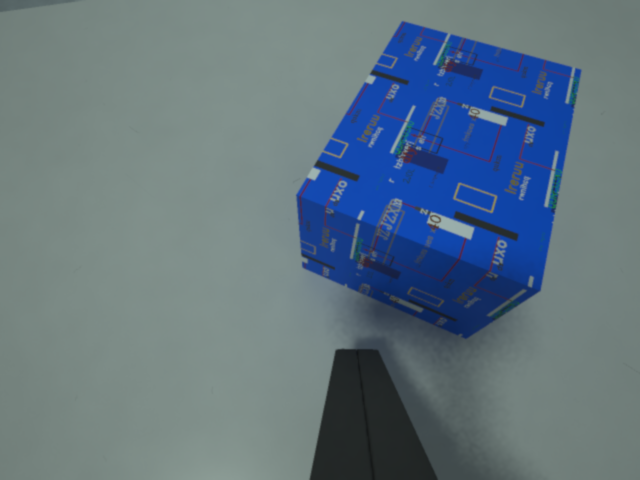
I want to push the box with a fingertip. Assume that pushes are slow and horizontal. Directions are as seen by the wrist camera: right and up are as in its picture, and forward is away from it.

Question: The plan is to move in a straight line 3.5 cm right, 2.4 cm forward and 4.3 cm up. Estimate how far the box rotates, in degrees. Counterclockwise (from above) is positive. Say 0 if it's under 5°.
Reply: 11

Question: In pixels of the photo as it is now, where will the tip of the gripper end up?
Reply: [437, 230]
